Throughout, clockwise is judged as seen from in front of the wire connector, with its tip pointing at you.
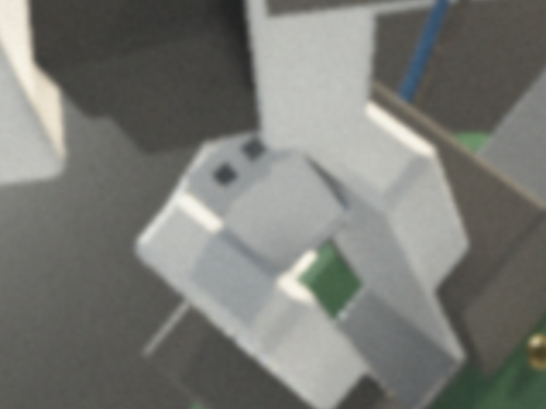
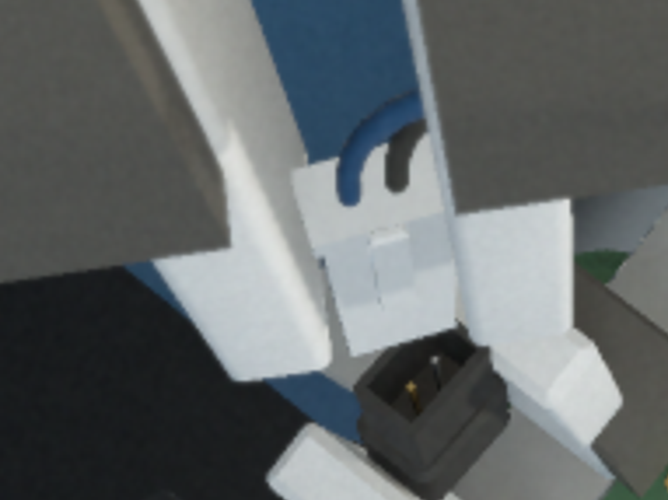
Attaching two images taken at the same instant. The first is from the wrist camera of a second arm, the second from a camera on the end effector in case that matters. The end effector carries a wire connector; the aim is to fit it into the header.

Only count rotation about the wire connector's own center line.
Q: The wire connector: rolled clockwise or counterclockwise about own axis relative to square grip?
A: clockwise
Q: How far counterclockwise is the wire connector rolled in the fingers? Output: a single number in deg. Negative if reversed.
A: -9.6
